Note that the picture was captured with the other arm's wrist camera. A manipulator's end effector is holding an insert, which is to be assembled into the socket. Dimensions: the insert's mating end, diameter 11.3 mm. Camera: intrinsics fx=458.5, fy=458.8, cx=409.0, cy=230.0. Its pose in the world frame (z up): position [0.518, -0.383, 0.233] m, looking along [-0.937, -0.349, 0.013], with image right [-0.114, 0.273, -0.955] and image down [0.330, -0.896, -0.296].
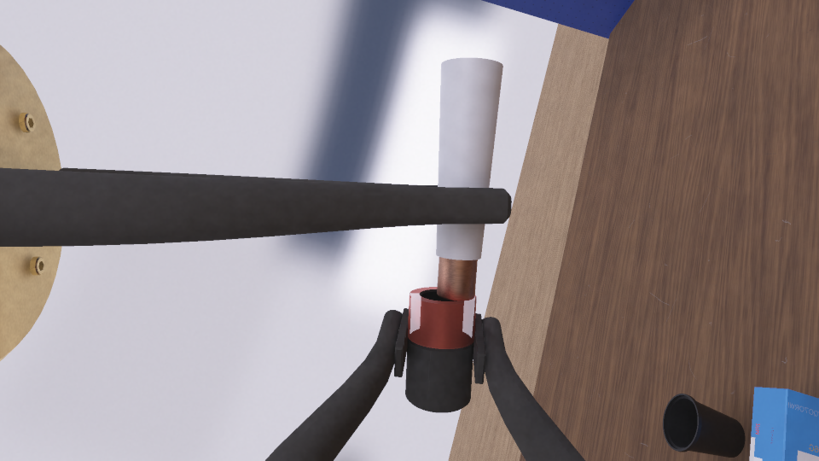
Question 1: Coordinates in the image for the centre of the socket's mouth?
(442, 294)
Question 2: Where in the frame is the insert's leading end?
(455, 295)
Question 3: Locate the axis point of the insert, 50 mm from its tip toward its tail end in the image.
(467, 125)
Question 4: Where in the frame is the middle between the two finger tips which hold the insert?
(489, 203)
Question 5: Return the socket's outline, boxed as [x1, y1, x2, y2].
[421, 289, 464, 300]
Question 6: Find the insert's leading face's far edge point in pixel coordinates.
(455, 291)
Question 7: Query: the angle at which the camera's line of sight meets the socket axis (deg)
75°
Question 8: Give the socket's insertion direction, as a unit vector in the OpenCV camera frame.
[-0.04, 0.99, 0.12]
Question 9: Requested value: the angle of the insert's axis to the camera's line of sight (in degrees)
76°
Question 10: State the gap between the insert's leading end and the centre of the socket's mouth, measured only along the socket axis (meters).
0.0002 m
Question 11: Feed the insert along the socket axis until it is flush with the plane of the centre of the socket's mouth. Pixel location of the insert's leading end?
(455, 296)
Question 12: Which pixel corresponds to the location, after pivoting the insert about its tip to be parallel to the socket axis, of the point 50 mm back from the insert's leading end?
(464, 124)
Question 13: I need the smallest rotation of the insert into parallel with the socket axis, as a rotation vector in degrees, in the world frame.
[1, 0, 0]
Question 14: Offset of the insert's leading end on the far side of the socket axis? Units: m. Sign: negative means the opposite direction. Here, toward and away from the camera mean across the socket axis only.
-0.0009
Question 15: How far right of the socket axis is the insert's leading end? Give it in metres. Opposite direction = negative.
0.0038
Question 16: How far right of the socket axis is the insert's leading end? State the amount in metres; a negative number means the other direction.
0.0038
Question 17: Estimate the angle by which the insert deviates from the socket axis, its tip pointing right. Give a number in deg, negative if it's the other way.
-1
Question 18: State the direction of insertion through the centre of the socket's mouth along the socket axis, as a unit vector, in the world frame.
[0.22, -0.94, -0.25]
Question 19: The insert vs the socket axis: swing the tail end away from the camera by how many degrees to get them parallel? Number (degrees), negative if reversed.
0
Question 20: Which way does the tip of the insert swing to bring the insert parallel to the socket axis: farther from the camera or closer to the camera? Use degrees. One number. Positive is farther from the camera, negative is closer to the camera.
0
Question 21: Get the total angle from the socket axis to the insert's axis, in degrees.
1°
